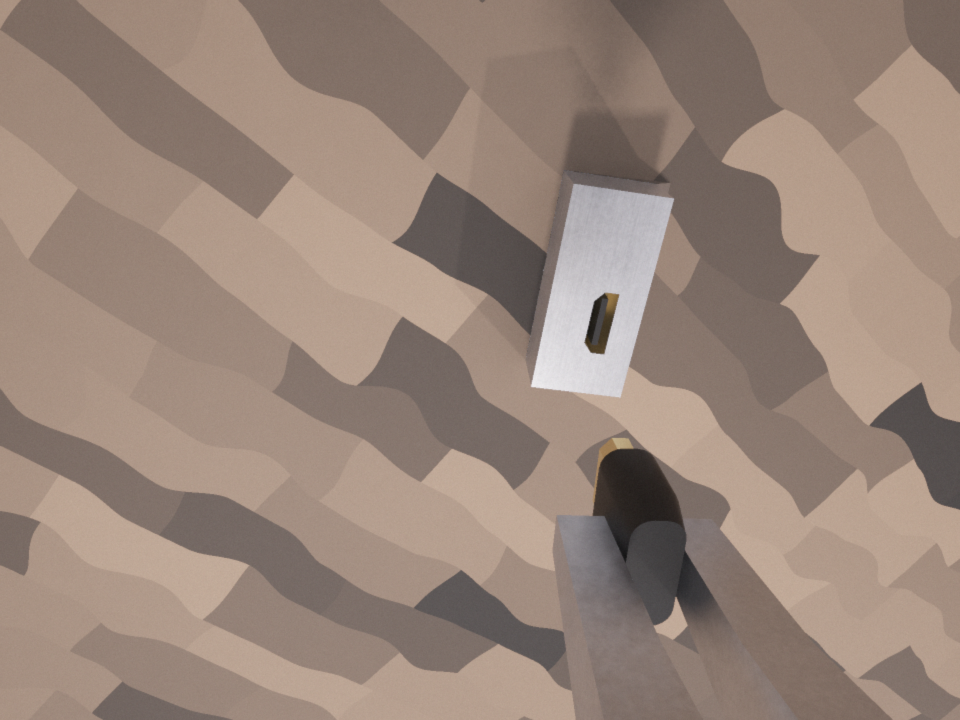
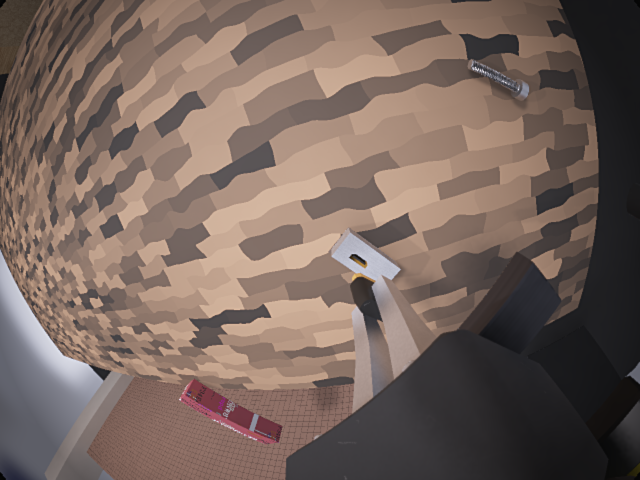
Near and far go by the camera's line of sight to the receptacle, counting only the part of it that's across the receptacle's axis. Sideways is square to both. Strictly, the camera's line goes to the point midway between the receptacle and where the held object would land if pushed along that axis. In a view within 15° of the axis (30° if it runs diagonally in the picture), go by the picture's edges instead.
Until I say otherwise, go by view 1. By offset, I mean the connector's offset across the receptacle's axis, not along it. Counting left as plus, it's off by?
9 mm
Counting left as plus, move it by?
-9 mm
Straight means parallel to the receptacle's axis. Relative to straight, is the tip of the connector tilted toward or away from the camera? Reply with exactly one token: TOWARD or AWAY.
AWAY
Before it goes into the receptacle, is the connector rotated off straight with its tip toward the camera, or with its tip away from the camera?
It's rotated with its tip away from the camera.
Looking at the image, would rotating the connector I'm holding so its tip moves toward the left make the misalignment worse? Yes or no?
Yes
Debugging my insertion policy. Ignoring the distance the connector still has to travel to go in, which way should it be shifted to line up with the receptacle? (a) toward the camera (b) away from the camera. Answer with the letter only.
a
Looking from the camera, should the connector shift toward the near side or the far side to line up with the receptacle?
Near side
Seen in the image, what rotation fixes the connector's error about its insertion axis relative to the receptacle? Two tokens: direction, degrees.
clockwise 5
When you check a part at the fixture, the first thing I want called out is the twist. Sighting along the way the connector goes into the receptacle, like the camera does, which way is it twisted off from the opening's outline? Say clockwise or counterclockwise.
counterclockwise
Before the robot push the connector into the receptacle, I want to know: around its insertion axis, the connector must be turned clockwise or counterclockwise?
Clockwise
